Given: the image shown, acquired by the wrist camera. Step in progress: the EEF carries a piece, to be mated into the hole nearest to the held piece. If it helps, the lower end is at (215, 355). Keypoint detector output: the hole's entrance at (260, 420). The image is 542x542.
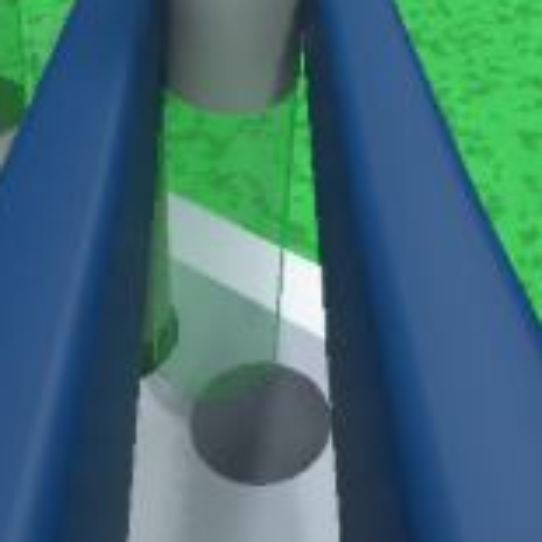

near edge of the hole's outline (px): (262, 485)
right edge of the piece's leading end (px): (271, 355)
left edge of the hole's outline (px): (189, 423)
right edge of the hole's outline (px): (331, 417)
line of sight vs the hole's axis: 40°
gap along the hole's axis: 4.9 mm
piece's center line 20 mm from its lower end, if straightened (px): (213, 218)
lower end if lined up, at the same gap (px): (260, 389)
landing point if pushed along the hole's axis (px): (216, 386)
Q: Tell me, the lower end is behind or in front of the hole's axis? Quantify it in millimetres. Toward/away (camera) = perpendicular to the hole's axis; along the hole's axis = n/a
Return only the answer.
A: 4.9 mm behind
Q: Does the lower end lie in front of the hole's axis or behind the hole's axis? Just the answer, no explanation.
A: behind
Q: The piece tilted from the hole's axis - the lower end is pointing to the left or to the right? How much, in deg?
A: 3° left
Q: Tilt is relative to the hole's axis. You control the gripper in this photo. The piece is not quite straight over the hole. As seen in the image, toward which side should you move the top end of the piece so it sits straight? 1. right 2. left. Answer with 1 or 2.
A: 2
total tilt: 3°
